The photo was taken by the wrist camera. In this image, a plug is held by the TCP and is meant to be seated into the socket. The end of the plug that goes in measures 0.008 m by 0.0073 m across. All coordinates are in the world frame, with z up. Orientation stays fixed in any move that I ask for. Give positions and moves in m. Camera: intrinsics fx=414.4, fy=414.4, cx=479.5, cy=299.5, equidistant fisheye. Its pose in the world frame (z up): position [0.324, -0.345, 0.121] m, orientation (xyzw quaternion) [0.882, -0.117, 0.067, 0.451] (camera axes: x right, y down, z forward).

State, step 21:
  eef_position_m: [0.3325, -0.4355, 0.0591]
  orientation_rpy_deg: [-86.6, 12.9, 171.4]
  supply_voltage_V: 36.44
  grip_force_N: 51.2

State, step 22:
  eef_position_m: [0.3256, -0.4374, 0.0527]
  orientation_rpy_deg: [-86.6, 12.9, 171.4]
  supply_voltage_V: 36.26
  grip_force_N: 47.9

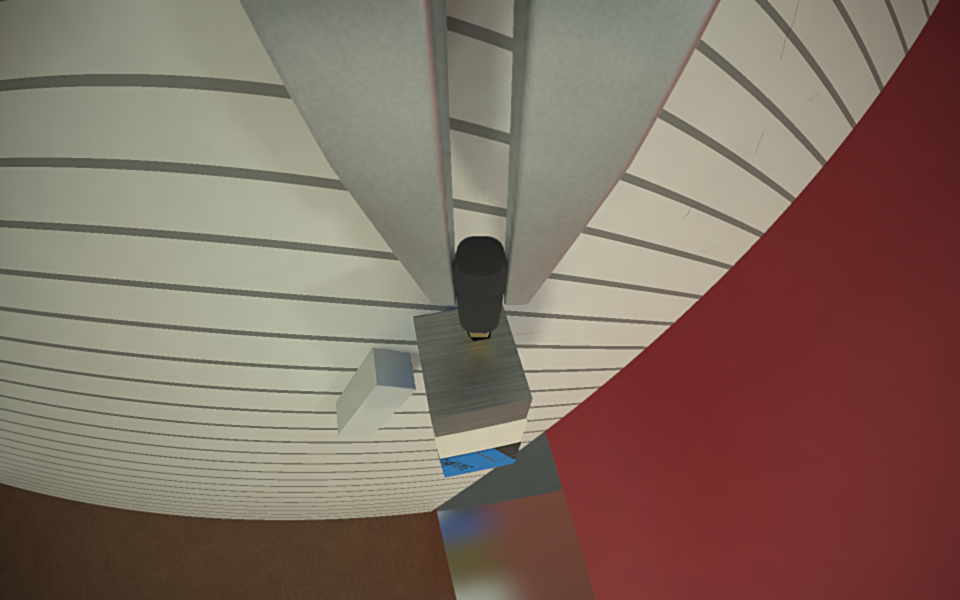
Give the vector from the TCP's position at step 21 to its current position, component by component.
[-0.0069, -0.0019, -0.0064]
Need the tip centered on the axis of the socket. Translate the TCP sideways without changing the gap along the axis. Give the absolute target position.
[0.3257, -0.4374, 0.0527]
